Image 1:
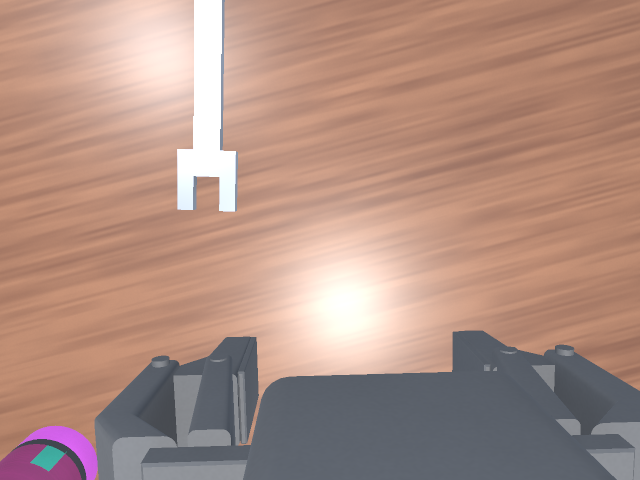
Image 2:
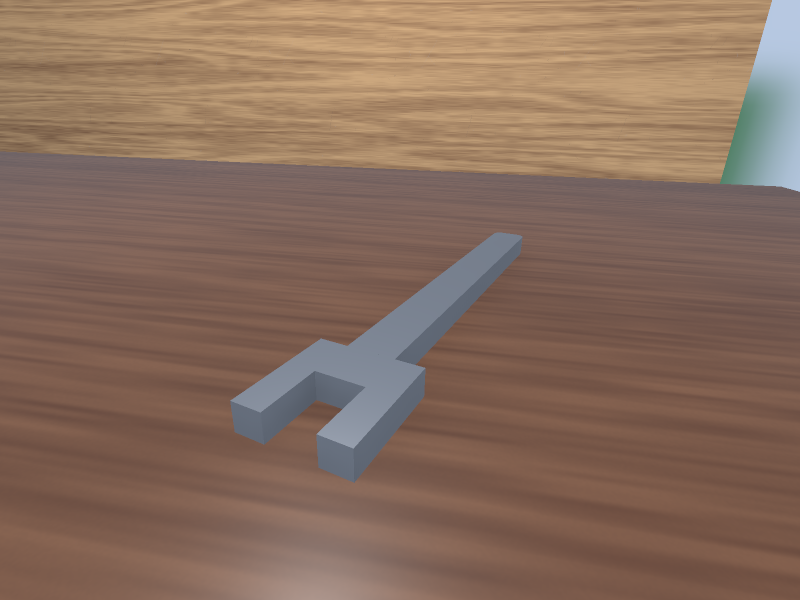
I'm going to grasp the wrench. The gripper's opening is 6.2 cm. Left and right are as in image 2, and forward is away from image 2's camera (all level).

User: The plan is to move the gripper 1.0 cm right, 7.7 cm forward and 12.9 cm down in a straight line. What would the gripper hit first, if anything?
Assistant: The wrench
